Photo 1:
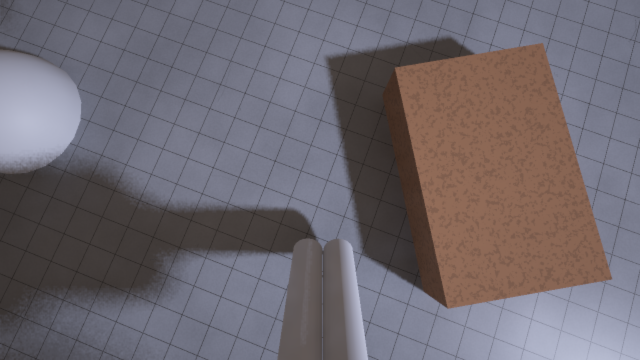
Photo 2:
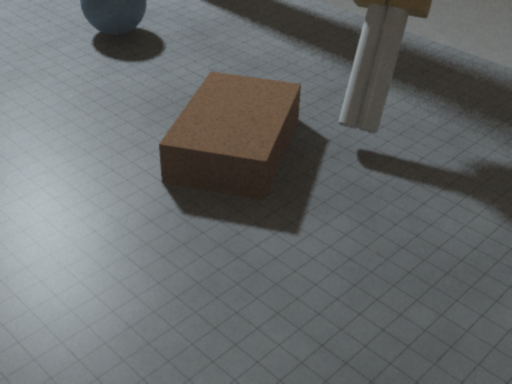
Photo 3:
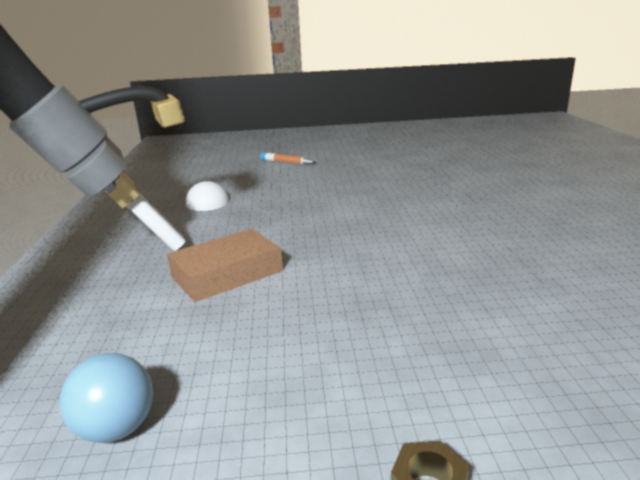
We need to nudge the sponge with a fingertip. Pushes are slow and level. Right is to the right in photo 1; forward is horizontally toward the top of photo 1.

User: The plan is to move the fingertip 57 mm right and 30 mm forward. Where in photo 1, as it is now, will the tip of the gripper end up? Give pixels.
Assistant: (448, 186)

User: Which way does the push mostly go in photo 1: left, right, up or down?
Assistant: right

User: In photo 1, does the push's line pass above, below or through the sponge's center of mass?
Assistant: Through it

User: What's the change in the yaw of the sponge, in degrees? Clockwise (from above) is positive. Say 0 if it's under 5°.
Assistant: 0
